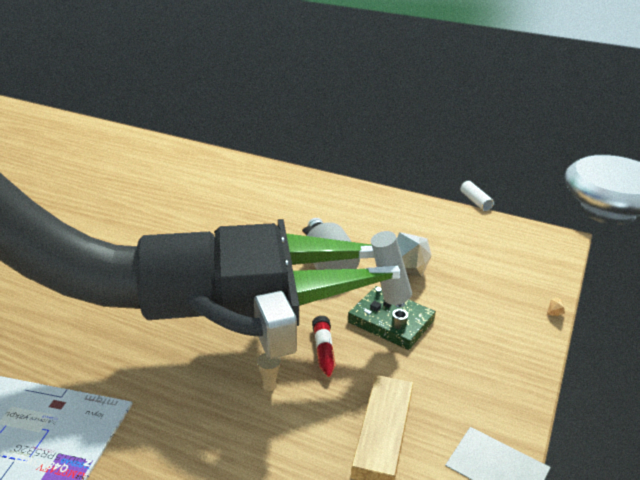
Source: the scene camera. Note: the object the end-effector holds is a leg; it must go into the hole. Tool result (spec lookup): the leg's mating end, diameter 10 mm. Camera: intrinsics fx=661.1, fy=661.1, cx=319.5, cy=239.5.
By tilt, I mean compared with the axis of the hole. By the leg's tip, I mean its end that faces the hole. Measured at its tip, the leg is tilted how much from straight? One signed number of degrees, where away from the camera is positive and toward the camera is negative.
+6.0°
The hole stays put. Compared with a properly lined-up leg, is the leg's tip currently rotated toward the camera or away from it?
The tip is rotated 6.0° away from the camera.
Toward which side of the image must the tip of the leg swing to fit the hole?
Left
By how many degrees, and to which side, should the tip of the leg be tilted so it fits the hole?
15.6° to the left
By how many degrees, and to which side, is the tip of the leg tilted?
15.6° to the right
